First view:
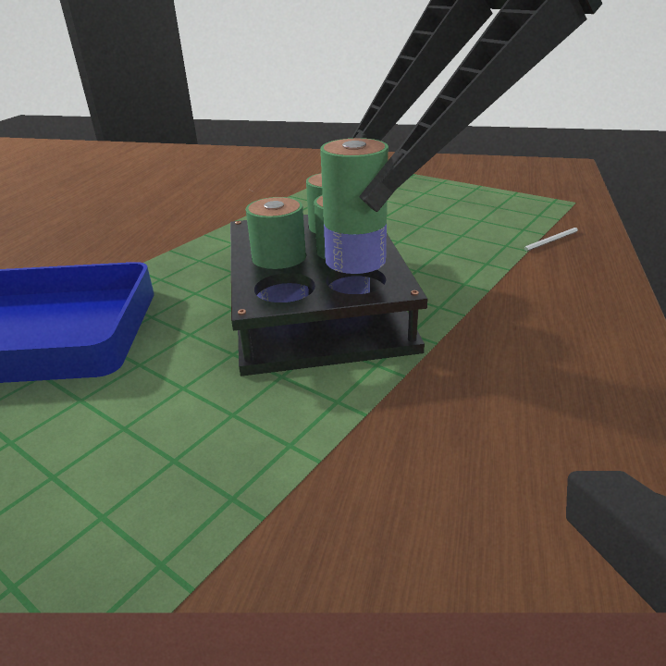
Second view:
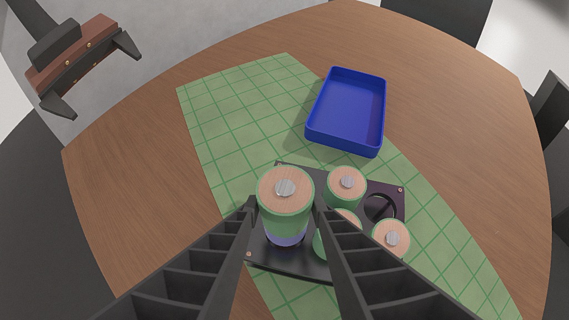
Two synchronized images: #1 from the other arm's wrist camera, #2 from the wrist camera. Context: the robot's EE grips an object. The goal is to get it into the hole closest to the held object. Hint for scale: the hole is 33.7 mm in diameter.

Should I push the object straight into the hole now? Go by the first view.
Yes. It's lined up and straight, so slide it straight in.
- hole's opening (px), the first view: (355, 279)
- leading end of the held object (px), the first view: (355, 260)
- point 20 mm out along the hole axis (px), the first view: (355, 246)
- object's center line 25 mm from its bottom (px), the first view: (355, 216)
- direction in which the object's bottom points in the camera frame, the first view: [0.03, 0.83, 0.55]
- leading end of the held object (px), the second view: (285, 226)
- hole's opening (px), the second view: (285, 231)
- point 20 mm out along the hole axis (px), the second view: (285, 222)
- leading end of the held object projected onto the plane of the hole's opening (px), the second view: (285, 231)
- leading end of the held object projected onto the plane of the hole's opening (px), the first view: (355, 279)
